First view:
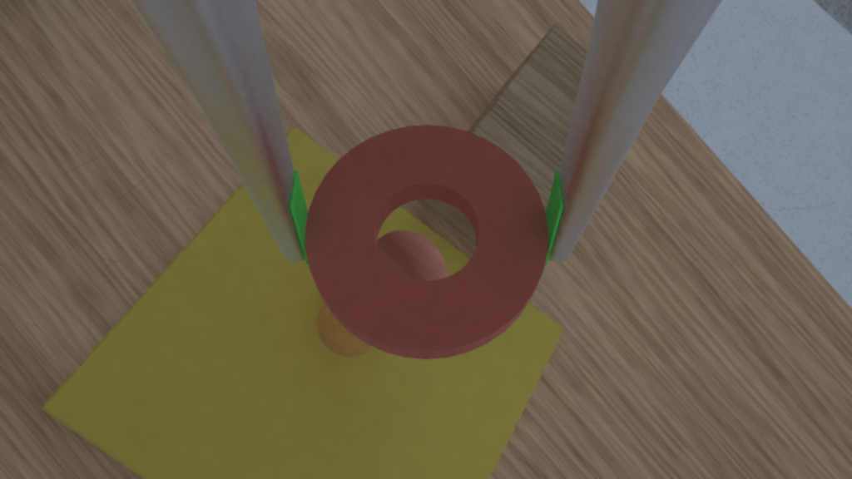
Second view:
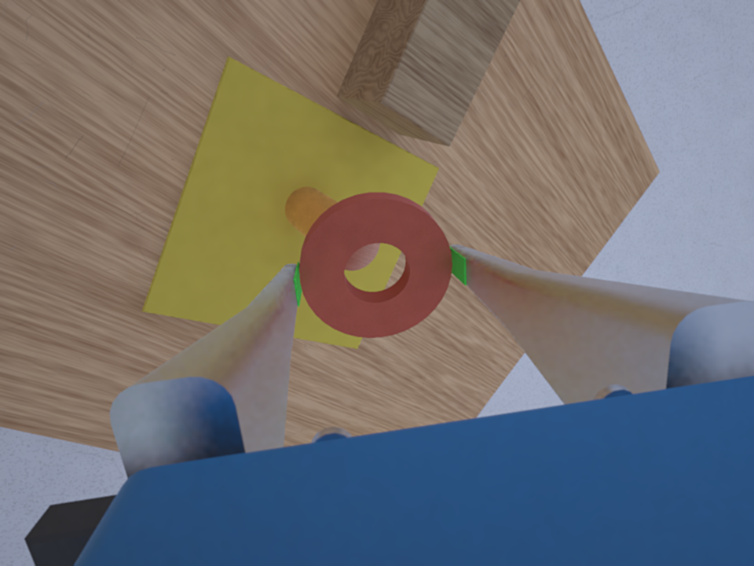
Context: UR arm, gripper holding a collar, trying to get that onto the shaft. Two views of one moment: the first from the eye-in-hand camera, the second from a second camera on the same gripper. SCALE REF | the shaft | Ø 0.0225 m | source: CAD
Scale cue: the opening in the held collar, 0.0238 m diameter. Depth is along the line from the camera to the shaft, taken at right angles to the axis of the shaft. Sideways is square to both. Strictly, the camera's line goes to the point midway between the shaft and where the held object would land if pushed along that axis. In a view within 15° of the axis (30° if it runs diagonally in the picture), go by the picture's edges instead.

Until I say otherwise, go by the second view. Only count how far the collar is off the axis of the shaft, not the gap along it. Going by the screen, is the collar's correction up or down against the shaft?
The correction is up on the screen.

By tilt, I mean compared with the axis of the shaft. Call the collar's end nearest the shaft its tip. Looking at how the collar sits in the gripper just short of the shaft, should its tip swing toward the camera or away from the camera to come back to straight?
Its tip should swing 14° toward the camera.

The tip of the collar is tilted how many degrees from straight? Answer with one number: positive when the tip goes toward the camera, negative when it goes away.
-14°

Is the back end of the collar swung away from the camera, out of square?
No

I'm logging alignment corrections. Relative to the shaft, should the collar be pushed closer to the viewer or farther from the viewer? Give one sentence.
It should be pushed farther from the viewer.

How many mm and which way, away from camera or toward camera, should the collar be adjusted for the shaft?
1.2 mm away from the camera.

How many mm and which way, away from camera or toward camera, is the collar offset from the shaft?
1.2 mm toward the camera.

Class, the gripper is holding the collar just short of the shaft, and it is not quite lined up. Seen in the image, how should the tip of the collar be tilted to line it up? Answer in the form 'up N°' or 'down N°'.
down 15°

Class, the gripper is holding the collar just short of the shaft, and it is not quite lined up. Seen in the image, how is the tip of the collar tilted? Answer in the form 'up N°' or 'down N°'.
up 15°

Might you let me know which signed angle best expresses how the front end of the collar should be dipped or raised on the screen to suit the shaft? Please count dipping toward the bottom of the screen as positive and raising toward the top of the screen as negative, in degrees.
+15°
